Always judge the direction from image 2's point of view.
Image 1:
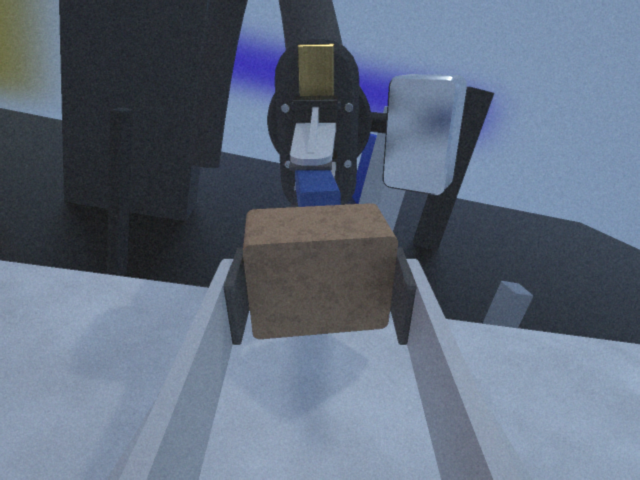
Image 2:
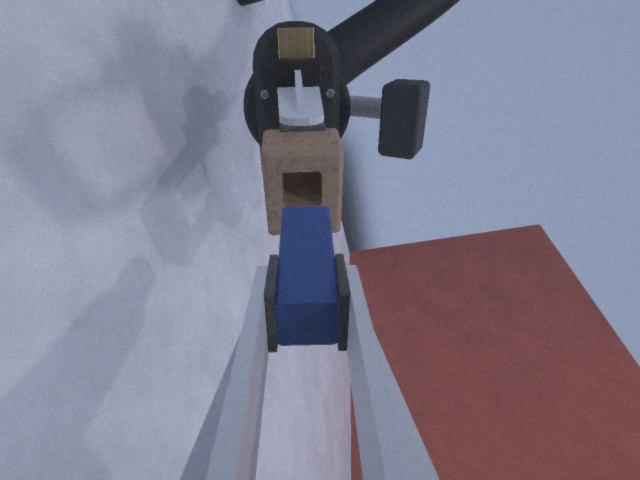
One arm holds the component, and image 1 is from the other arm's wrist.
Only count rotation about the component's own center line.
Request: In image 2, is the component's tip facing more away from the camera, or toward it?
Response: away
